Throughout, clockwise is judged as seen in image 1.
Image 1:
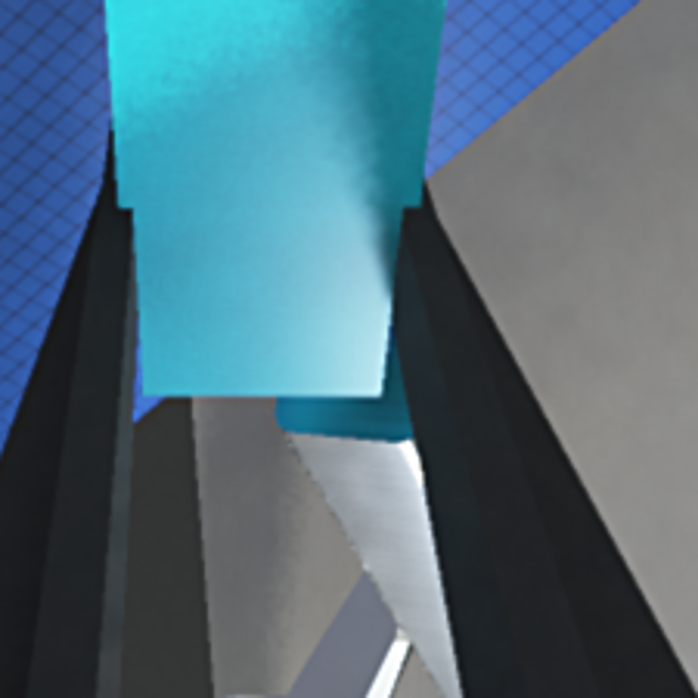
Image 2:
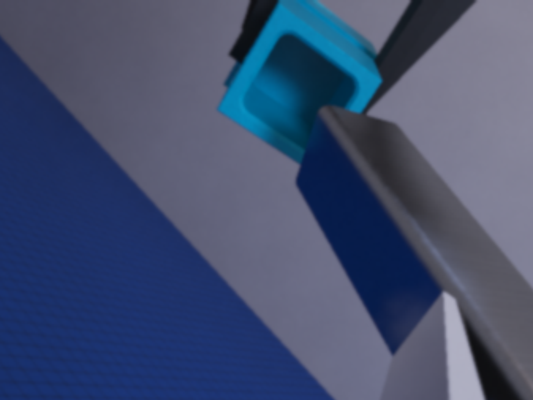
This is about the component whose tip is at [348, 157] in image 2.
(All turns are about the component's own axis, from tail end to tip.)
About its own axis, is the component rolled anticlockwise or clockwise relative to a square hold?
Clockwise
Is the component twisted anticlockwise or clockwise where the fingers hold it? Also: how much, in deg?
Clockwise, 15 deg
